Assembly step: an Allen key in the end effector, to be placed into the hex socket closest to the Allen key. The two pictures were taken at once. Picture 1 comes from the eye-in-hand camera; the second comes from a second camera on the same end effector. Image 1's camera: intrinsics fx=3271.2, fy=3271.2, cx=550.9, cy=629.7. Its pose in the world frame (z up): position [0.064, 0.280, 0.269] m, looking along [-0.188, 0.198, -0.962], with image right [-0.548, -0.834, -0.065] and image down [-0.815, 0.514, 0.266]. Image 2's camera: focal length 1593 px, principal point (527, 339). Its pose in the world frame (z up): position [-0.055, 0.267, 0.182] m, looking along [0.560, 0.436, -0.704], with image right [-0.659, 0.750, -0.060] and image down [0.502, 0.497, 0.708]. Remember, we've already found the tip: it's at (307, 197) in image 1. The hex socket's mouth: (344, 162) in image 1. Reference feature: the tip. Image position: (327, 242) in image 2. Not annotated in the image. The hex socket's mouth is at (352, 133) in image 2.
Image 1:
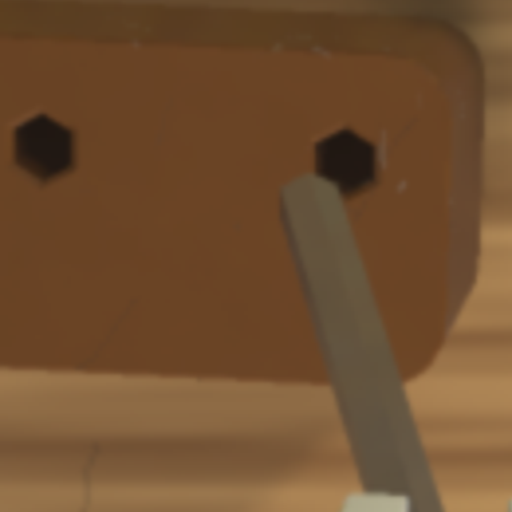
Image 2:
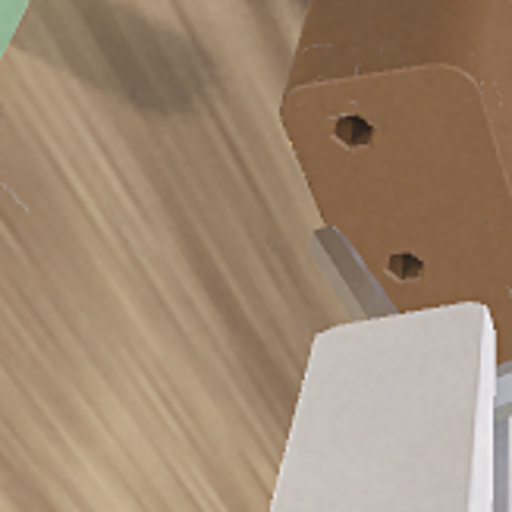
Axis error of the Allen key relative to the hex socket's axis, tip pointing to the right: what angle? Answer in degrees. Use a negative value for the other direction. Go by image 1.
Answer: -17
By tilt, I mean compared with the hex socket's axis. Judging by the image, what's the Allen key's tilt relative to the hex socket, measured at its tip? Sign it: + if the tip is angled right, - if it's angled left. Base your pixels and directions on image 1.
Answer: -17°
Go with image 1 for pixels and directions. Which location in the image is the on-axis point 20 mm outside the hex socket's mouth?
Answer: (307, 200)
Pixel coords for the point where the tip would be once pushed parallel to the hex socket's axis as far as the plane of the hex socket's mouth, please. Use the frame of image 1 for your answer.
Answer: (344, 160)
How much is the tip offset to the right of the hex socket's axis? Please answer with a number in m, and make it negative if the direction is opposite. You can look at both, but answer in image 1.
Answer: 0.0000
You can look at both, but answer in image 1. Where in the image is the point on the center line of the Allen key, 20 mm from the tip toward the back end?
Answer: (363, 374)
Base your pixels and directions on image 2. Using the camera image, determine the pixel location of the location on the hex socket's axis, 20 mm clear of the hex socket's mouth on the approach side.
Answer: (328, 242)
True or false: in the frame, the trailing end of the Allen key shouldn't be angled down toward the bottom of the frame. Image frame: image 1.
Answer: True
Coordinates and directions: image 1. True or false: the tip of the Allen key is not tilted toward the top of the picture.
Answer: False
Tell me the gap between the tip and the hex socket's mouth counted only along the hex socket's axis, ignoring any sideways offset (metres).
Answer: 0.0199
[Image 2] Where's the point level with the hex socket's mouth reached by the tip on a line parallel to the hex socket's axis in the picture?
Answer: (351, 133)
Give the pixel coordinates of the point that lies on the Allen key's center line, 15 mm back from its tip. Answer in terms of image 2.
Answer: (353, 283)
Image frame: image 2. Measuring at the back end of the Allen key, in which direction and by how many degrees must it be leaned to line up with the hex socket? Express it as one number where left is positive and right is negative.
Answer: +14°
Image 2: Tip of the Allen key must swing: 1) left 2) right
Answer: 2
